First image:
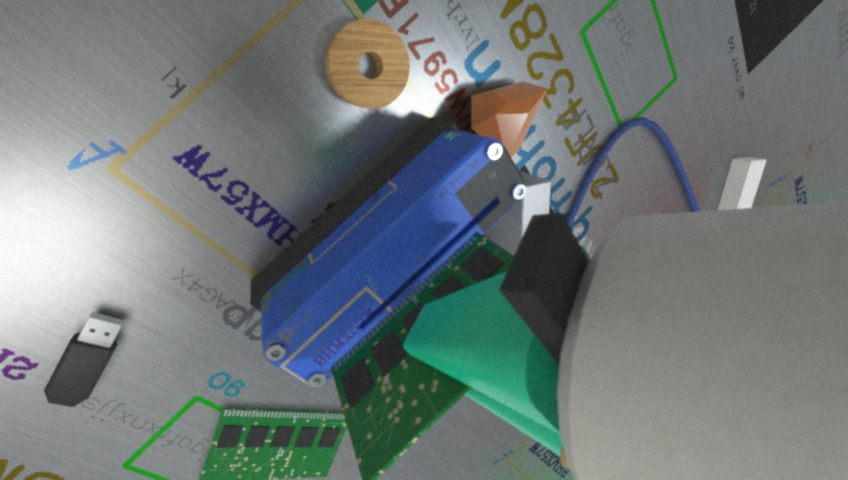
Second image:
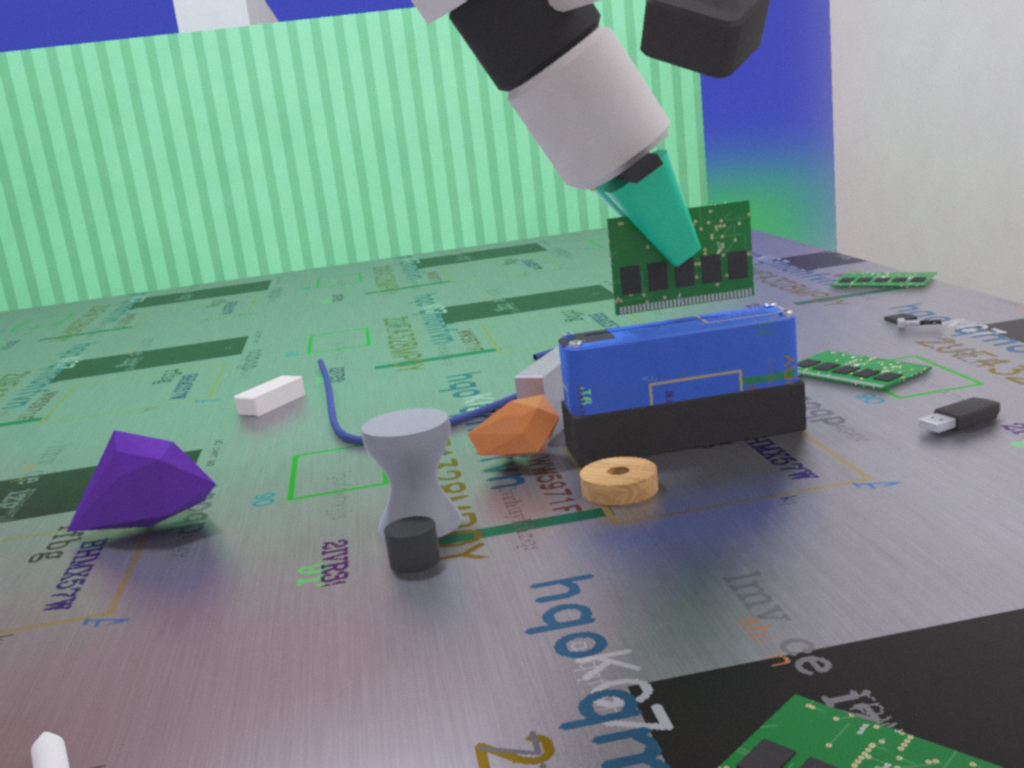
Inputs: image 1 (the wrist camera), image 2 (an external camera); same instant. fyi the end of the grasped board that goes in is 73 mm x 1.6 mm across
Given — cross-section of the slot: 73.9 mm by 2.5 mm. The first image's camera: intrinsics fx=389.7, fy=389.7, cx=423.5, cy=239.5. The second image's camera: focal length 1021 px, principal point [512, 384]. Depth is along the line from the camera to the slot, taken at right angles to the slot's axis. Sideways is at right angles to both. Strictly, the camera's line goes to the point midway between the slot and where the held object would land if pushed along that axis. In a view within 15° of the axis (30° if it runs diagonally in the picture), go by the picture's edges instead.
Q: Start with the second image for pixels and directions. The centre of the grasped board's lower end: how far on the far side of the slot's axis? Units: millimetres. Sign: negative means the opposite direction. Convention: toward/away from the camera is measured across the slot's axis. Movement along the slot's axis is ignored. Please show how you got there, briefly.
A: The second image: leading end at [685, 305], slot at [655, 325]
The first image: leading end at [405, 299], slot at [430, 263]
Let g be the gap along the axis, d the offset away from the second image's camera, and s the offset to the right in the second image
s ≈ 15.6 mm
In the second image it looks 8.7 mm out along the axis: 0.97 g + 0.23 d = 8.7
In the first image it looks 2.9 mm out along the axis: 0.56 g + 0.79 d - 0.26 s = 2.9
Solving: g = 8.3 mm, d = 2.9 mm
Answer: 2.9
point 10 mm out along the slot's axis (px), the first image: [440, 274]
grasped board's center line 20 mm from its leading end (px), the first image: [426, 328]
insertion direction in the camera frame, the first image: [-0.38, -0.34, 0.86]
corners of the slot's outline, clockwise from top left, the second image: [586, 334], [723, 314], [724, 315], [587, 335]
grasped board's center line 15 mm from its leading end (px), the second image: [683, 276]
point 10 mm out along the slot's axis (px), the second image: [654, 305]
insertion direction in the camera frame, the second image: [0.12, 0.96, 0.27]
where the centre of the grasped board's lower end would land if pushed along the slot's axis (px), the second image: [686, 321]
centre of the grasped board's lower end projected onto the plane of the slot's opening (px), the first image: [398, 289]
